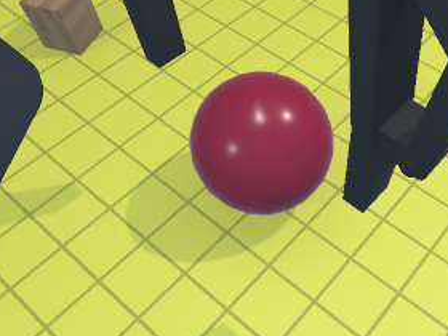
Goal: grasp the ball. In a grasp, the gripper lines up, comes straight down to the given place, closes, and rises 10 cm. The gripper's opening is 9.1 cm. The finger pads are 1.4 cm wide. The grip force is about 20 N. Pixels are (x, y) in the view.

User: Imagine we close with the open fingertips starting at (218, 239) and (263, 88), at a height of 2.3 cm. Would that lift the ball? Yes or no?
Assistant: Yes
